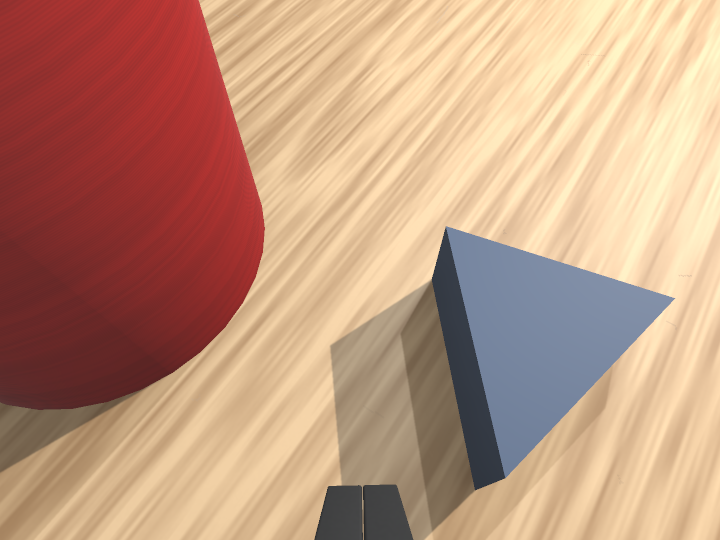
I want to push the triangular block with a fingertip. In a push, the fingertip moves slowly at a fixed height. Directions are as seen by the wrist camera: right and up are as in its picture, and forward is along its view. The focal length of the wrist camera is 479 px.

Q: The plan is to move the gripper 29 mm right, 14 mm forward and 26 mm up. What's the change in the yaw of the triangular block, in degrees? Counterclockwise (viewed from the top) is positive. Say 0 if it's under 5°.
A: 27

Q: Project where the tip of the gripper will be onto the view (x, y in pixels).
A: (508, 365)
